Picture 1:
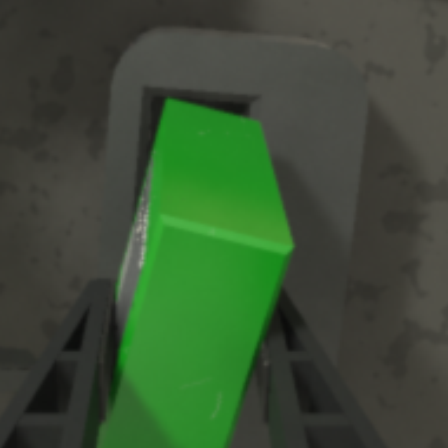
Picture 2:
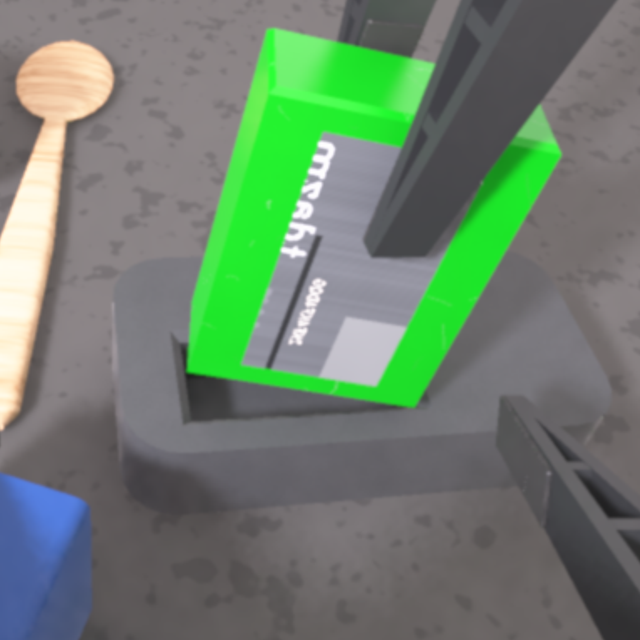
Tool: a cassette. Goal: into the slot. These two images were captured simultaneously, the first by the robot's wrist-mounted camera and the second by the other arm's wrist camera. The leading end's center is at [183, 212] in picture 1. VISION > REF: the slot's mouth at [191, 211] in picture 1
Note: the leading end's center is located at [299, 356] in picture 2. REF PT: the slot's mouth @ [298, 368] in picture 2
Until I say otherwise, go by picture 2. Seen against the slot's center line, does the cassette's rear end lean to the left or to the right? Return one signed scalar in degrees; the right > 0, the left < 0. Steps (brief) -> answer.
Leading end at [299, 356]
50 mm back along its center line: [389, 140]
If it were straight, that would be at [352, 139]
The difference has a component of 36.9 px to the right
At about 6.74 px/mm, that's 36.9 / 6.74 = 5.5 mm
Its rear end leans asin(5.5 / 50) = 6° that way, so its leading end points to the left
=> 6
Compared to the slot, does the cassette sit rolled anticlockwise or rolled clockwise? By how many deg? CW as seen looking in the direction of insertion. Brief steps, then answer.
Across its leading end, its midline runs from [193, 339] to [402, 373]
Matched to the slot, that would run from [194, 353] to [398, 359]
So it's rolled about 10° clockwise
=> clockwise, 10°
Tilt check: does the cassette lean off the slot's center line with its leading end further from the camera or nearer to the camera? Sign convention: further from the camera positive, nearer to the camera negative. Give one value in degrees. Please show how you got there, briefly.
Leading end at [299, 356]
50 mm back along its center line: [389, 140]
If it were straight, that would be at [352, 139]
The difference has a component of 8.9 px further from the camera
At about 3.81 px/mm, that's 8.9 / 3.81 = 2.3 mm
Its rear end leans asin(2.3 / 50) = 3° that way, so its leading end points nearer to the camera
=> -3
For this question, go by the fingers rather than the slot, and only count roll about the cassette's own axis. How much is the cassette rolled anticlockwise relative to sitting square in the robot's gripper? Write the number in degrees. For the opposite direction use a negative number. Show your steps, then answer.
Across its leading end, its midline runs from [193, 339] to [402, 373]
Square in the fingers, that would run from [195, 361] to [395, 352]
So it's rolled about 15° clockwise
=> -15
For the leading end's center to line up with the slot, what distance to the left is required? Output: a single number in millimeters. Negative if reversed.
-0.4
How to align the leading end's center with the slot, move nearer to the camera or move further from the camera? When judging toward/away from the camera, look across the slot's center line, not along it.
further
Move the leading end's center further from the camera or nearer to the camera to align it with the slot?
further
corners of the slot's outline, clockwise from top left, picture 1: [151, 96], [251, 104], [229, 321], [134, 314]
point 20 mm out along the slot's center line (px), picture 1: [193, 239]
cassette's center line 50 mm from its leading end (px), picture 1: [183, 341]
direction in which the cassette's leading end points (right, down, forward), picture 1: [0.00, -0.30, 0.95]
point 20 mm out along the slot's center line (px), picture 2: [316, 296]
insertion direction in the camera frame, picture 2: [-0.12, 0.71, 0.69]
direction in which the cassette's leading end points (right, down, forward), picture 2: [-0.23, 0.71, 0.66]
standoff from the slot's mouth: 5.6 mm
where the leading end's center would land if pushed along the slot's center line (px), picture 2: [295, 375]
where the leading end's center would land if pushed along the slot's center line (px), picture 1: [183, 205]
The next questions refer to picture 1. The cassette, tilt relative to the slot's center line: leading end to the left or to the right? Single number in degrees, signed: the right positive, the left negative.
0
